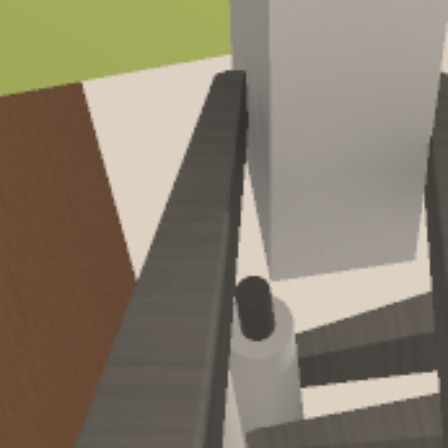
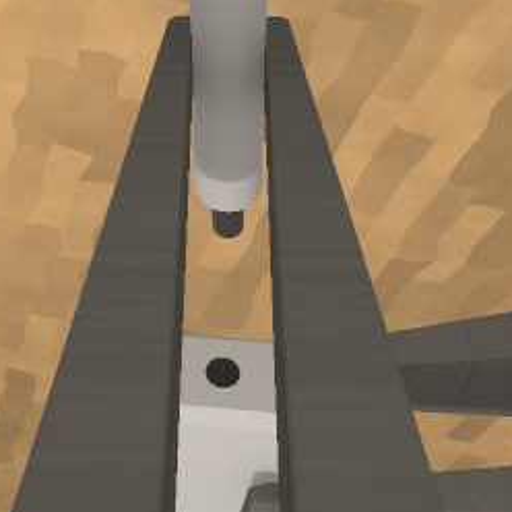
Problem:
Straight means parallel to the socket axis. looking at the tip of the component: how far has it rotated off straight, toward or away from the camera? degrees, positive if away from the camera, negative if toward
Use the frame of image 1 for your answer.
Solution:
-3°
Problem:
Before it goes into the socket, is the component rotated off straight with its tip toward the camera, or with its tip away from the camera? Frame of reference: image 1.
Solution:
It's rotated with its tip toward the camera.
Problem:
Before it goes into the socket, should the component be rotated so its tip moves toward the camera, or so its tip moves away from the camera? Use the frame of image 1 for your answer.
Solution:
It should be rotated so its tip moves away from the camera.
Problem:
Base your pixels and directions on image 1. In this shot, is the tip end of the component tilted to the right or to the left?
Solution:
It's tilted to the left.
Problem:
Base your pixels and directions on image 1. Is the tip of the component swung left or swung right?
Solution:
It's swung left.
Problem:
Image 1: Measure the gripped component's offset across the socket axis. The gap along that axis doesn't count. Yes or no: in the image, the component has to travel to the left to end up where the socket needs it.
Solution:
No
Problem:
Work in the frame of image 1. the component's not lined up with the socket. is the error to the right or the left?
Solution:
to the left
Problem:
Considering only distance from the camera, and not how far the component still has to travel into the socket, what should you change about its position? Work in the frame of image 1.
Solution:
Move it farther from the camera
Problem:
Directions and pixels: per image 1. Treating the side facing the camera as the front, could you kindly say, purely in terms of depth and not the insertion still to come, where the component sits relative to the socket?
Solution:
In front of it
